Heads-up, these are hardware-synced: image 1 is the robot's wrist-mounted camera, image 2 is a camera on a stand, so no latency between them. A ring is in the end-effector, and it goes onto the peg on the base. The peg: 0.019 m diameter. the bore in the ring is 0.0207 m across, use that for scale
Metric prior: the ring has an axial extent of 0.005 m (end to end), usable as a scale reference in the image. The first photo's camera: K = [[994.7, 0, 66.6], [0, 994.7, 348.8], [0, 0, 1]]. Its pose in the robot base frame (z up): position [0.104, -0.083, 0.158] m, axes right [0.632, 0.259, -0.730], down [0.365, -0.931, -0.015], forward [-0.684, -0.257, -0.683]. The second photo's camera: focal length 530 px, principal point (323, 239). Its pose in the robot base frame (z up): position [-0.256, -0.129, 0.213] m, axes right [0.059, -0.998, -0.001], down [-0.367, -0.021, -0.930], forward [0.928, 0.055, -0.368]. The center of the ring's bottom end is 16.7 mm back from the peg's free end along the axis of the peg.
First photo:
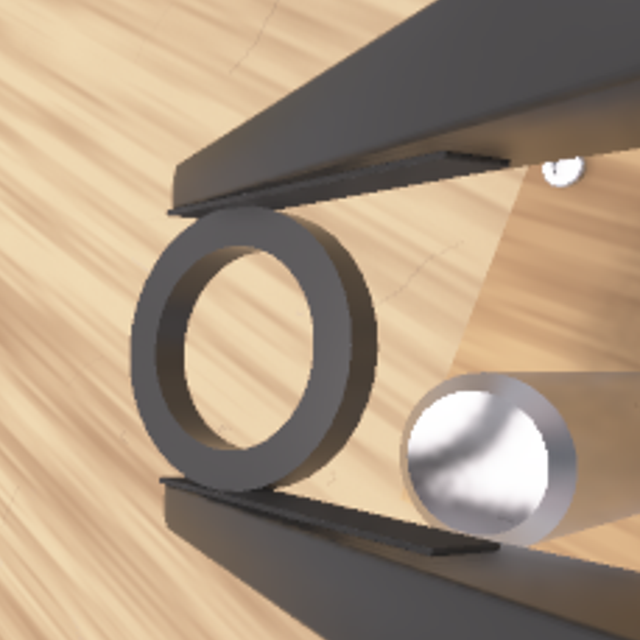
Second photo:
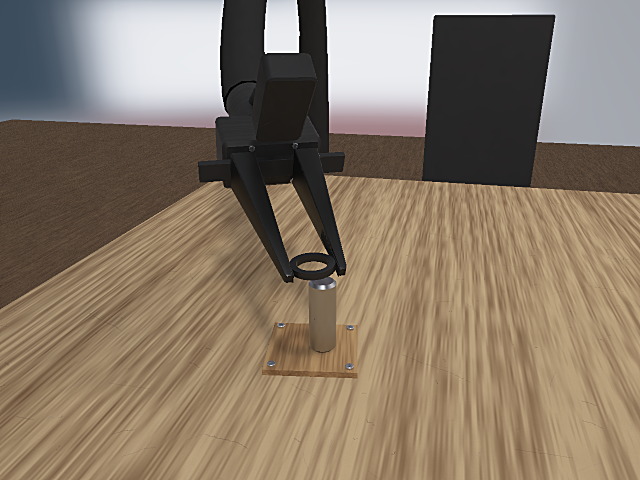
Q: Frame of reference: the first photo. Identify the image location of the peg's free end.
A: (474, 463)
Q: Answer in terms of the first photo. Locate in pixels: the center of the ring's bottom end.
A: (257, 350)
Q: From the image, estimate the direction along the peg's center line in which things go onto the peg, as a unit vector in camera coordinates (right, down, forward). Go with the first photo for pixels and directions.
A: [0.73, 0.01, 0.68]
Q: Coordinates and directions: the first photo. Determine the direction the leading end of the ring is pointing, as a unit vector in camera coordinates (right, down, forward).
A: [0.76, 0.06, 0.64]
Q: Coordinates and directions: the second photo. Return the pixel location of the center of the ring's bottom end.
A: (312, 269)
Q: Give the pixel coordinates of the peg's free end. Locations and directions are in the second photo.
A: (322, 280)
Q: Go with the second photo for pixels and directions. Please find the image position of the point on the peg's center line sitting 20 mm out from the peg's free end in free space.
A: (322, 253)
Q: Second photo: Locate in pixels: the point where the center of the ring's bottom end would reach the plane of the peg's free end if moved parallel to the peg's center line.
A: (312, 293)
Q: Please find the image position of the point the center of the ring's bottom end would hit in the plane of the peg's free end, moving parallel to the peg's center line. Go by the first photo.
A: (344, 352)
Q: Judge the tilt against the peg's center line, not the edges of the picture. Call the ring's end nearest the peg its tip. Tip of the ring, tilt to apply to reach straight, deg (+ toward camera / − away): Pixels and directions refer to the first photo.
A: -2.6°
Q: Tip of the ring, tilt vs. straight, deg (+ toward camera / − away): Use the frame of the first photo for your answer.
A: 2.6°
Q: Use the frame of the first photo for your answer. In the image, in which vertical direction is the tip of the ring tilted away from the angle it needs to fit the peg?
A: Down
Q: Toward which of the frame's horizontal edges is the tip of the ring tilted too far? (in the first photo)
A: Toward the bottom edge
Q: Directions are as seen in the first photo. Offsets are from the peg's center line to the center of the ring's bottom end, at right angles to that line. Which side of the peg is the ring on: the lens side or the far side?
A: the far side
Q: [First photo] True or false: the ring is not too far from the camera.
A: False
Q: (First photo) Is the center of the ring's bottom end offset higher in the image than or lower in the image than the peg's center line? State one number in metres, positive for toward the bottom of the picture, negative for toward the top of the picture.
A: -0.0128
